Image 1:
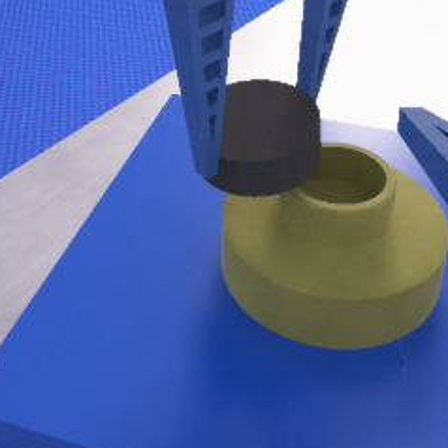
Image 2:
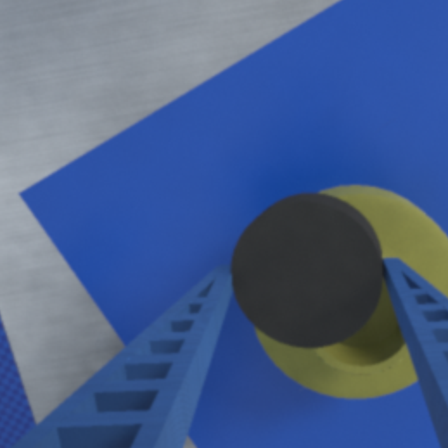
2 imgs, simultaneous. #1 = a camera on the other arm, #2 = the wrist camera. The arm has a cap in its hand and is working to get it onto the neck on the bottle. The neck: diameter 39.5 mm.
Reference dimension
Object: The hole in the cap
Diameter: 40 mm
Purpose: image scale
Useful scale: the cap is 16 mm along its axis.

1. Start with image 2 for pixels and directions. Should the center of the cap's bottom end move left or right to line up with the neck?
right
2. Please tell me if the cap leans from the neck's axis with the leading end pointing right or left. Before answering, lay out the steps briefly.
Leading end at [312, 261]
10 mm back along its center line: [308, 271]
If it were straight, that would be at [312, 271]
The difference has a component of 4.7 px left
At about 3.44 px/mm, that's 4.7 / 3.44 = 1.4 mm
Its back end leans asin(1.4 / 10) = 8° that way, so its leading end points right
=> right
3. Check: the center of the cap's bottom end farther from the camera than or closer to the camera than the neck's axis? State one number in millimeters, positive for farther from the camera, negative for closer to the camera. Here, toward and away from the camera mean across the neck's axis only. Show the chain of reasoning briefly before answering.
Image 2: leading end at [312, 261], neck at [363, 321]
Image 1: leading end at [257, 152], neck at [337, 173]
Let g be the gap along the axis, d the offset away from image 2's camera, and s the offset to the right in image 2
s ≈ -13.0 mm
In image 2 it looks -21.2 mm out along the axis: 0.39 g + 0.92 d + 0.09 s = -21.2
In image 1 it looks 3.8 mm out along the axis: 0.8 g - 0.26 d + 0.53 s = 3.8
Solving: g = 5.5 mm, d = -24.1 mm
=> -24.1
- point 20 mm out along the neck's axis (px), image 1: [342, 124]
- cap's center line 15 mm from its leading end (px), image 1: [254, 118]
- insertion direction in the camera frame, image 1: [0.02, 0.86, 0.50]
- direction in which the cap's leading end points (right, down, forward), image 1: [0.11, 0.81, 0.58]
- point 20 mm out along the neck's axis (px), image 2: [370, 347]
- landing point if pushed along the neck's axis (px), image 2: [312, 257]
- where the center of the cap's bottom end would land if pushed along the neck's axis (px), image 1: [257, 165]
